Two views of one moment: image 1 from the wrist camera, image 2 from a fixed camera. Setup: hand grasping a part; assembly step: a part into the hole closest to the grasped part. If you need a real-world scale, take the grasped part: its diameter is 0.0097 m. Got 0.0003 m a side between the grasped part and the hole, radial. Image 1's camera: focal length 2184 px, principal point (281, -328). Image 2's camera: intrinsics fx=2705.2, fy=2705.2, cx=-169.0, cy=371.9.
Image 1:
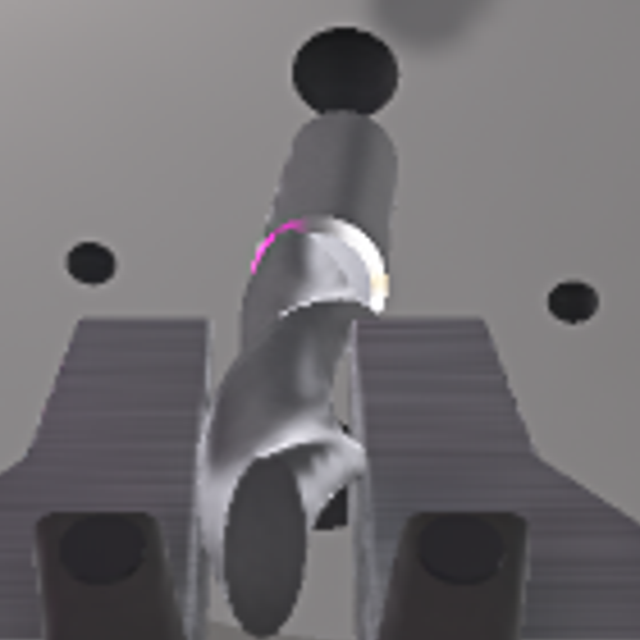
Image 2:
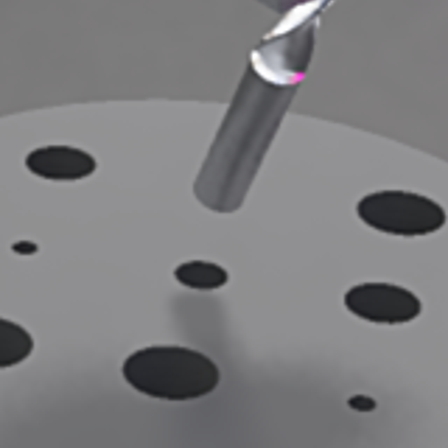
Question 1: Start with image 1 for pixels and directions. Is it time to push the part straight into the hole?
No. Swing the part's rear end 20 degrees away from the camera, pivoting on its leading end. Shift the part 2.4 mm away from the camera. Then push it straight in.

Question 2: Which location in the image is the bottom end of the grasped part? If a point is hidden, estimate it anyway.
(342, 163)

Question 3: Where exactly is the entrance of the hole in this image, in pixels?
(345, 74)

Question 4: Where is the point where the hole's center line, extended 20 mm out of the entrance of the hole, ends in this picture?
(337, 195)

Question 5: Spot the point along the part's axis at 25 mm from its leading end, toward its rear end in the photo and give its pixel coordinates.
(326, 244)

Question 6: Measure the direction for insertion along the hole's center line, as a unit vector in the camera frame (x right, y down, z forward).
[0.06, -0.36, 0.93]

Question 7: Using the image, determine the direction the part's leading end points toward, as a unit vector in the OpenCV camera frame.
[0.08, -0.02, 1.00]

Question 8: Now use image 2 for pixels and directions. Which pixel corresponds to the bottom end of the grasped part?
(216, 196)

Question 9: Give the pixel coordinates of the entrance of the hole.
(201, 275)

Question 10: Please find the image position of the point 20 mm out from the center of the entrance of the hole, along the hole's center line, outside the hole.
(210, 184)

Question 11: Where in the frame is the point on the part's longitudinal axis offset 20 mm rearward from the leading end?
(251, 122)

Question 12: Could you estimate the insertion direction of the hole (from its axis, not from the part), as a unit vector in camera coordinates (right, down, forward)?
[-0.01, 0.83, 0.56]

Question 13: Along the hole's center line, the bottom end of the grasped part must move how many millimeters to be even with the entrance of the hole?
18.6 mm

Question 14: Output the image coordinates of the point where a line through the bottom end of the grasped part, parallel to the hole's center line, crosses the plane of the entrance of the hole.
(207, 281)

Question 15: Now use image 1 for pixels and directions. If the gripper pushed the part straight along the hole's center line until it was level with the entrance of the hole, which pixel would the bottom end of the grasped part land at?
(350, 52)
